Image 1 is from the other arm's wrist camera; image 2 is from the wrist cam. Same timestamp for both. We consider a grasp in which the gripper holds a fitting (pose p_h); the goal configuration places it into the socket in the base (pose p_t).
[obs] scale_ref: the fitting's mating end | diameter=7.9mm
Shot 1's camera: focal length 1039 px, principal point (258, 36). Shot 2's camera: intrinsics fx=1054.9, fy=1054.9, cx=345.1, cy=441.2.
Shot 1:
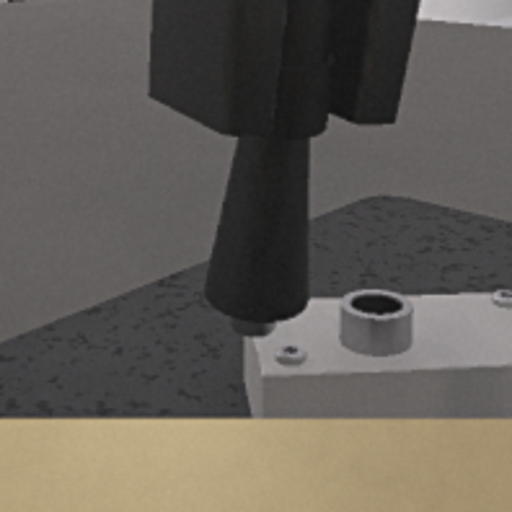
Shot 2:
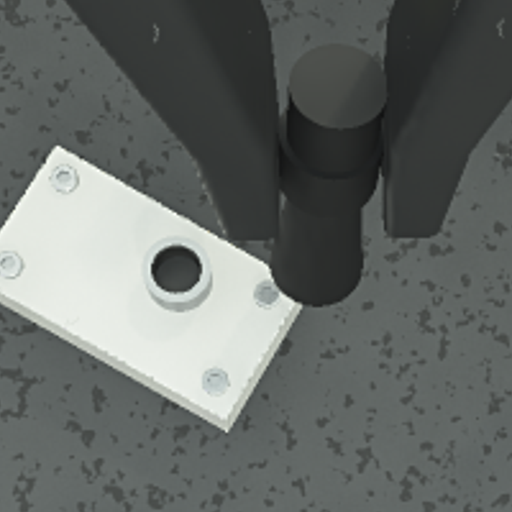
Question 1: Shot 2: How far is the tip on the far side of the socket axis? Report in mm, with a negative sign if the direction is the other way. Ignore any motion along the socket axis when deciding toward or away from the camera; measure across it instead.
-3.4
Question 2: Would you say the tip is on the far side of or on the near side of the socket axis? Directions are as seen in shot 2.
near side
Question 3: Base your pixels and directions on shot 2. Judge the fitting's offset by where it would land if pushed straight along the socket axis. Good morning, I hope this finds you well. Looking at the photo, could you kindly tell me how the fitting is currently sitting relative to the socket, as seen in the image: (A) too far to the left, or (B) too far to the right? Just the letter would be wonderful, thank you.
B
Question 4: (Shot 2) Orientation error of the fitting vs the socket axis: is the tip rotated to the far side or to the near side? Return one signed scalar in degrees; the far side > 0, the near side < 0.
-10
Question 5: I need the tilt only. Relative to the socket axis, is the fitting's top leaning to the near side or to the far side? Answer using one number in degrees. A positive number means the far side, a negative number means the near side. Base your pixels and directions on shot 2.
10
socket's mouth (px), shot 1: (376, 303)
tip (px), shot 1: (252, 325)
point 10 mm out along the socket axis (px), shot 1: (378, 250)
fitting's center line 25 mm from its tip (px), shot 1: (268, 189)
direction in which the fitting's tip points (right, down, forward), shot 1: [-0.10, 0.95, 0.28]
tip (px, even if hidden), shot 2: (314, 278)
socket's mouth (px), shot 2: (176, 269)
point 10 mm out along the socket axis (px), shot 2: (172, 252)
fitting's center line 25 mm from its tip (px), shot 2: (322, 211)
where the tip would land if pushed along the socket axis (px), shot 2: (313, 281)
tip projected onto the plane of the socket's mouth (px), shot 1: (252, 335)
